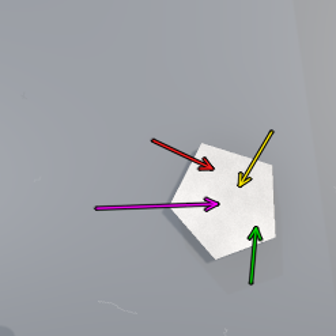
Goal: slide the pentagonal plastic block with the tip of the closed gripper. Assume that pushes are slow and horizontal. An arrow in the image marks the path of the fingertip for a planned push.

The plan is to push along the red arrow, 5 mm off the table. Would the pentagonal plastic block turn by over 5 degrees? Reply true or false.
true

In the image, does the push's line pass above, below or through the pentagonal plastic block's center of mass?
Above it

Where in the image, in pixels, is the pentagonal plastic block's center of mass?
(228, 203)

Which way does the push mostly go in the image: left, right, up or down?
right

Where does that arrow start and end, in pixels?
From (152, 140) to (211, 168)
